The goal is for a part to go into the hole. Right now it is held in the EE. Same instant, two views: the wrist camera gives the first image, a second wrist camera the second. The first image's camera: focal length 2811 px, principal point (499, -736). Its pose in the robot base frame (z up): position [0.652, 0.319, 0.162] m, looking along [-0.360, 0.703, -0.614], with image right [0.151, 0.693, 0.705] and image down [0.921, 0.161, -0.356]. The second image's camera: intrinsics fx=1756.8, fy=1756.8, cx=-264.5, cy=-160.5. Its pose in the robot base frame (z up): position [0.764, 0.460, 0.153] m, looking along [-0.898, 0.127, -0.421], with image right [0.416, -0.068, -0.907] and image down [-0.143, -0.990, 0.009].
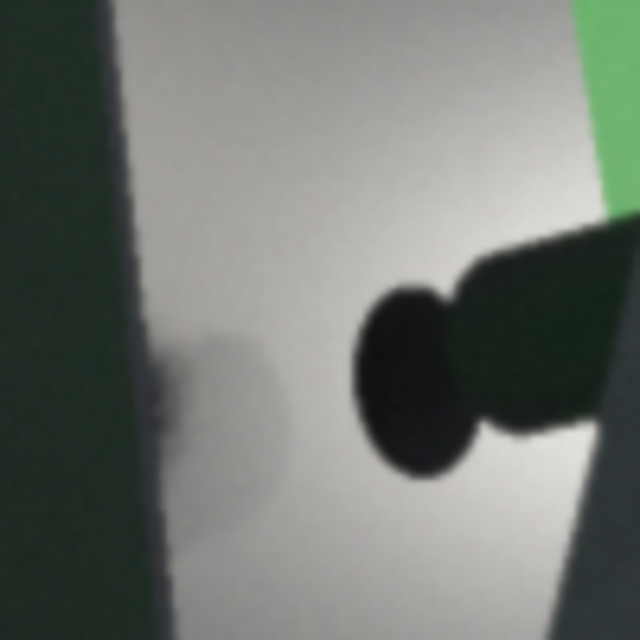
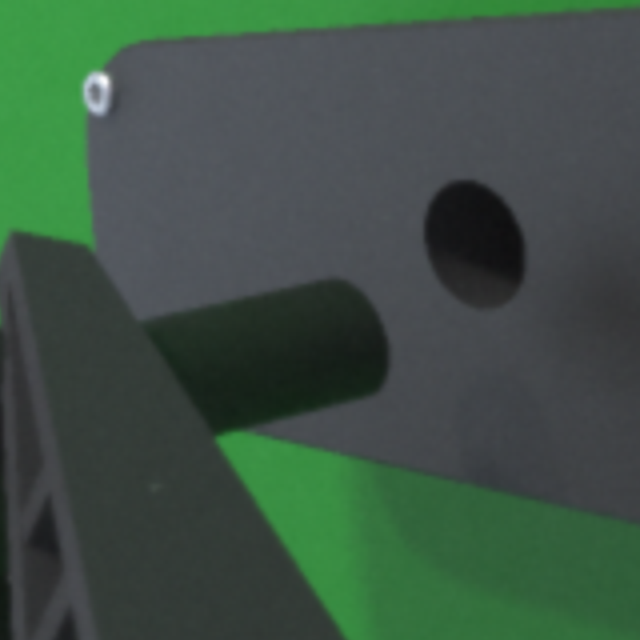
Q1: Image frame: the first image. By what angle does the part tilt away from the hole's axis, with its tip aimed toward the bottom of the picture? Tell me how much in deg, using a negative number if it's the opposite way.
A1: +3

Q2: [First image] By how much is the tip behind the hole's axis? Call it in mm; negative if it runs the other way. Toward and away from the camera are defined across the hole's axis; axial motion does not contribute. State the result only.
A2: -6.0
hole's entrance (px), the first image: (419, 380)
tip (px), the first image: (513, 342)
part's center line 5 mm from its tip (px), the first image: (575, 327)
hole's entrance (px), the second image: (473, 244)
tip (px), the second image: (346, 337)
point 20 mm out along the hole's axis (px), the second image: (288, 271)
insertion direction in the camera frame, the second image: [0.91, -0.01, 0.42]
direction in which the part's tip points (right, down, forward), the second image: [0.92, -0.08, 0.39]
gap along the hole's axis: 13.7 mm
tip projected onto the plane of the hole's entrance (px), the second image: (471, 316)
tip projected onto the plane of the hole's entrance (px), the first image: (341, 371)
